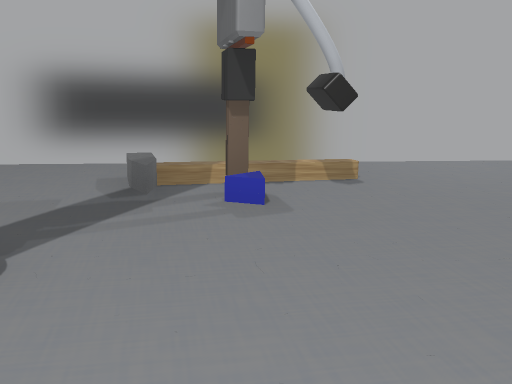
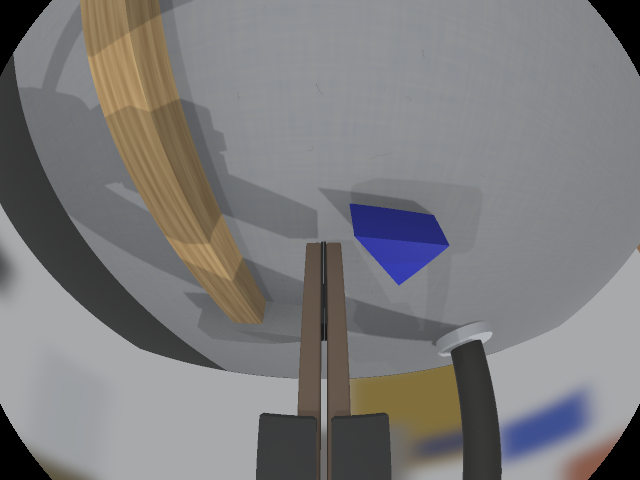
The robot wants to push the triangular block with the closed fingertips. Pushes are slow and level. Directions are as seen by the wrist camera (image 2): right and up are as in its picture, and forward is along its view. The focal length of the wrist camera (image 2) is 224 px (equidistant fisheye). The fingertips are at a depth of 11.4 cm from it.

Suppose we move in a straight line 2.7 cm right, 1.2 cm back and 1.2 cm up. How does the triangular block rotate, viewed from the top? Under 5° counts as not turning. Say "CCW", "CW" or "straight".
CW

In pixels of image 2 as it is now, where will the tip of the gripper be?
[381, 230]

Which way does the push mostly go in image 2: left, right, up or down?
right

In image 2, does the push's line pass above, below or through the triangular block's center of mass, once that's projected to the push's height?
Above it

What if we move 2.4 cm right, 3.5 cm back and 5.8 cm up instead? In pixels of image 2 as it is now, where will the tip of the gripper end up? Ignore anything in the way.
[384, 116]

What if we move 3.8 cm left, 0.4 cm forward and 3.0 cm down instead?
[256, 306]

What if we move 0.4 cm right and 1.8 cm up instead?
[331, 220]

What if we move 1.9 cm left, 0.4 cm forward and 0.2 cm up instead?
[287, 251]

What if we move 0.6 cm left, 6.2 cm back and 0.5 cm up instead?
[302, 253]
